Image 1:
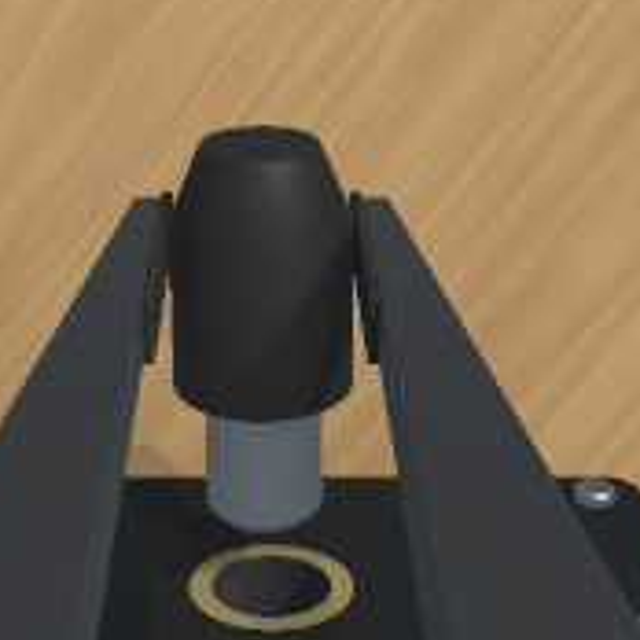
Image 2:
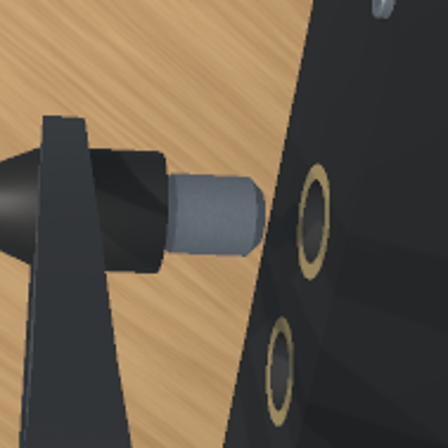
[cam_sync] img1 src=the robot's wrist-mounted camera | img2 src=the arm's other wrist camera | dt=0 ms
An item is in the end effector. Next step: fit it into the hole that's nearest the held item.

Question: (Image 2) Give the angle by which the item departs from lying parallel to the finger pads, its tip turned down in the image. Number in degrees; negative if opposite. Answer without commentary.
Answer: -1
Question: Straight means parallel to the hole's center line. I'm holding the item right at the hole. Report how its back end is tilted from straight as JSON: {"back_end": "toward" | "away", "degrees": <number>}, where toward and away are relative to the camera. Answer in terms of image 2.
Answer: {"back_end": "toward", "degrees": 2}
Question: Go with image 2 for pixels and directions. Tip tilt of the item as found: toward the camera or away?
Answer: As found, the tip is tilted 2° away from the camera.
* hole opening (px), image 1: (271, 585)
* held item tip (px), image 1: (265, 512)
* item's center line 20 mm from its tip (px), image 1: (262, 321)
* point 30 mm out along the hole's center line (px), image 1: (271, 293)
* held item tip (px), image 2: (258, 217)
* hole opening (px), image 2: (313, 221)
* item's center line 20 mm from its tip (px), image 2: (114, 210)
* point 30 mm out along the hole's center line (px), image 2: (95, 202)
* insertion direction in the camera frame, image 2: [1.00, 0.09, 0.01]
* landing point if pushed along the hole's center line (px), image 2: (310, 221)
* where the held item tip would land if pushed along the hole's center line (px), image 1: (265, 580)
